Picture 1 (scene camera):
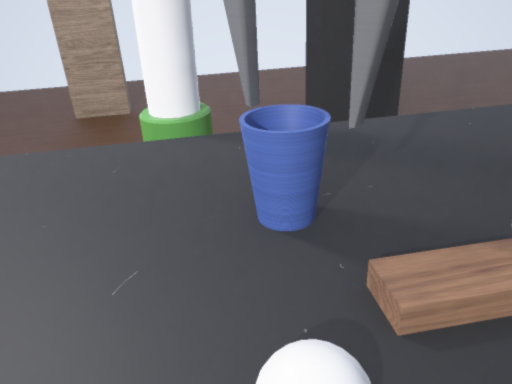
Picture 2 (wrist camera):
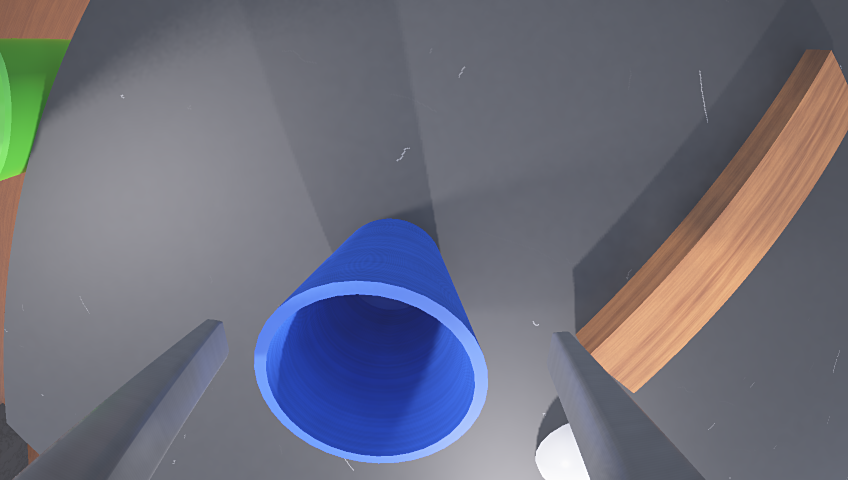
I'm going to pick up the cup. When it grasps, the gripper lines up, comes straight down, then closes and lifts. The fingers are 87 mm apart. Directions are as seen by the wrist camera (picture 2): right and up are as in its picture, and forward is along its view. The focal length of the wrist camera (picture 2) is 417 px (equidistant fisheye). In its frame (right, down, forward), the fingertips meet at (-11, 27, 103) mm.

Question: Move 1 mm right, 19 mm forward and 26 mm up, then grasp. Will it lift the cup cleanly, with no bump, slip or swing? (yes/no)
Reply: no

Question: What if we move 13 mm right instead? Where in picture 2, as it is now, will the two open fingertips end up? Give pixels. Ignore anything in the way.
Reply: (270, 339) and (594, 345)

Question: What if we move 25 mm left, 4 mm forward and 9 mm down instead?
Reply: (164, 354) and (453, 378)
